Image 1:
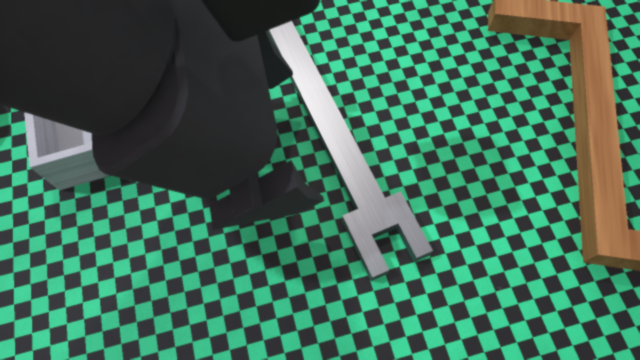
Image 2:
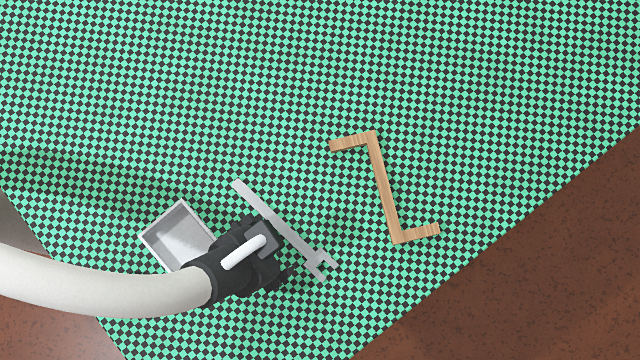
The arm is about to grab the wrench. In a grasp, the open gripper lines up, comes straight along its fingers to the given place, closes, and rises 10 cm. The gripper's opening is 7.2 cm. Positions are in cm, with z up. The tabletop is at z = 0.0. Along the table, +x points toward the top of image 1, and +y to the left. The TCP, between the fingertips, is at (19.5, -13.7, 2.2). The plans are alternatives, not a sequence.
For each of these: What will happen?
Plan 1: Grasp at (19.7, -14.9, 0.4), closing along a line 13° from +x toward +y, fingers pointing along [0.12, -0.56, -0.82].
A finger hits the wrench on the way in.
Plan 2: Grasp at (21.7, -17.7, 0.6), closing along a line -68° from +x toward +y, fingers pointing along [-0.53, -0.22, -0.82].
It's held firmly, and lifts cleanly.
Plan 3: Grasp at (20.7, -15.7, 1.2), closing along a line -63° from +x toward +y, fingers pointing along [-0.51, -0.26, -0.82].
It's held firmly, and lifts cleanly.
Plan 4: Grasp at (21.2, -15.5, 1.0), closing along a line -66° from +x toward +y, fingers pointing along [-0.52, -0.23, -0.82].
It's held firmly, and lifts cleanly.
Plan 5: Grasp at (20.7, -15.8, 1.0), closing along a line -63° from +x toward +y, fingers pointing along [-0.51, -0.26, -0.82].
It's held firmly, and lifts cleanly.
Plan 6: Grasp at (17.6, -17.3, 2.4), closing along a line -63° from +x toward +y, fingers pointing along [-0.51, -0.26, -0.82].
The fingers miss it, and close on air.
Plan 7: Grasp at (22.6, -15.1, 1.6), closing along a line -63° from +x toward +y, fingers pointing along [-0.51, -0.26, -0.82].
The fingers miss it, and close on air.
